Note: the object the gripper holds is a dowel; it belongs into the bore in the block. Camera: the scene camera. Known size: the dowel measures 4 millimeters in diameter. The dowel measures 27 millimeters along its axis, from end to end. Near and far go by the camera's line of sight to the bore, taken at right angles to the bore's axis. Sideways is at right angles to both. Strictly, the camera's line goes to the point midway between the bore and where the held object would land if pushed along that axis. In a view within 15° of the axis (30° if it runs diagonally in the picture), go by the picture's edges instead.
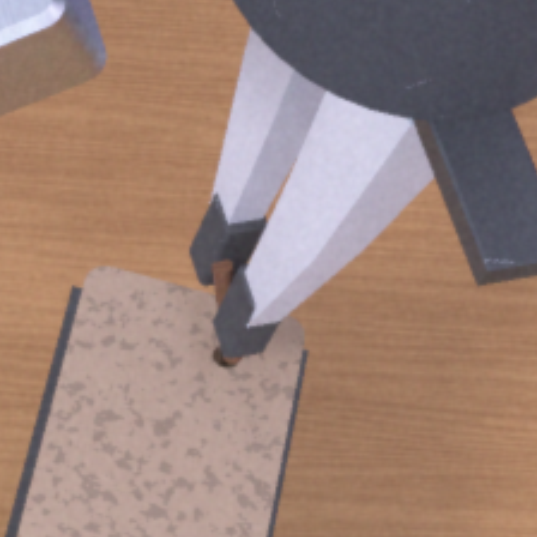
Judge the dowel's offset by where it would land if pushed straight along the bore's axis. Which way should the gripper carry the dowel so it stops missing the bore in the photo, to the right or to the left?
It should carry it to the left.
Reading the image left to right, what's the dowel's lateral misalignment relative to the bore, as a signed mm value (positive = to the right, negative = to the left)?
+1 mm
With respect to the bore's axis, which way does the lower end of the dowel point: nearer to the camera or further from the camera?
nearer
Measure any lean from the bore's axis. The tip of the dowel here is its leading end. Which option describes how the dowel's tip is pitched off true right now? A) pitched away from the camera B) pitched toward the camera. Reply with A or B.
B
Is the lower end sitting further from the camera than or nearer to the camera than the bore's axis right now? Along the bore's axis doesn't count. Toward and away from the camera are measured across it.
nearer
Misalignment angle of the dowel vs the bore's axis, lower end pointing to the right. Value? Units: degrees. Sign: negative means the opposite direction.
+16
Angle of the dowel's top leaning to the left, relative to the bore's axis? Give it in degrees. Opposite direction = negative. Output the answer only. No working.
+16
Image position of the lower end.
[232, 355]
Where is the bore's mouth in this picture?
[226, 356]
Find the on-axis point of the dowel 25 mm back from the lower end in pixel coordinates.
[223, 274]
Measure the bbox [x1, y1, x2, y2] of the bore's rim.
[212, 344, 239, 368]
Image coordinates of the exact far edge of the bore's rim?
[229, 345]
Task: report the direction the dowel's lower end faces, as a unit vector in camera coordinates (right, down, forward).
[0.16, 0.75, 0.65]
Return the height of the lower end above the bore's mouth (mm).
3 mm
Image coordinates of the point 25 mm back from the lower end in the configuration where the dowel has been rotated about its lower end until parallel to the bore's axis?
[255, 286]
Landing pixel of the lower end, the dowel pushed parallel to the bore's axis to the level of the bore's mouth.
[230, 363]
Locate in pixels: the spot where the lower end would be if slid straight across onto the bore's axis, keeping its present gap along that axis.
[228, 348]
